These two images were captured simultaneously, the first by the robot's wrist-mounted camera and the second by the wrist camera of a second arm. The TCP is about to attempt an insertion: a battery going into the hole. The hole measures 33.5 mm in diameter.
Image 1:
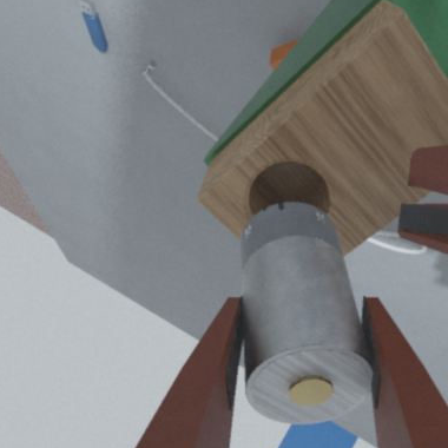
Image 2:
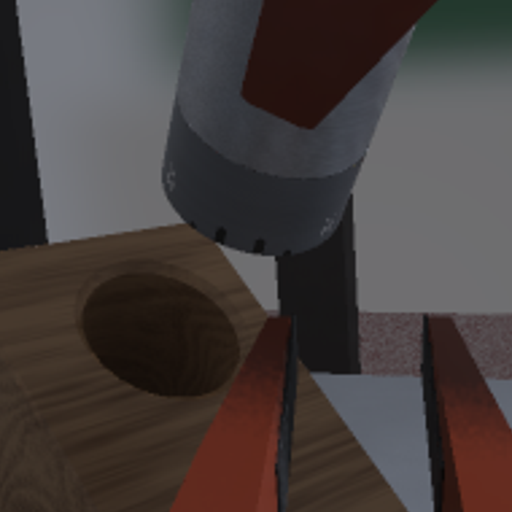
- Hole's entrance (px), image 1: [289, 203]
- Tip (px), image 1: [289, 243]
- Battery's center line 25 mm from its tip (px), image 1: [296, 293]
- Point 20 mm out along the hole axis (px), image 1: [289, 225]
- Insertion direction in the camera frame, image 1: [-0.03, -0.59, 0.81]
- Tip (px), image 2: [253, 189]
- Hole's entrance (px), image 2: [166, 326]
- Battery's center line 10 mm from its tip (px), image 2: [265, 147]
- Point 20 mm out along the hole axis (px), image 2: [198, 260]
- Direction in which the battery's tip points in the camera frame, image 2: [-0.29, 0.60, 0.75]
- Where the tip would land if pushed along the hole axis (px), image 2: [182, 332]
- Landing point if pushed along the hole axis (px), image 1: [289, 195]

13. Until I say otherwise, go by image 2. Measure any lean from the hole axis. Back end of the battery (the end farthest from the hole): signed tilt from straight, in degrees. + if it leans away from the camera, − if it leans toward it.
-6°

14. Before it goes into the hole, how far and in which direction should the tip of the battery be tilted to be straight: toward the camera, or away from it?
6° toward the camera

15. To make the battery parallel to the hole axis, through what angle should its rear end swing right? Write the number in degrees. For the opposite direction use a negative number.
8
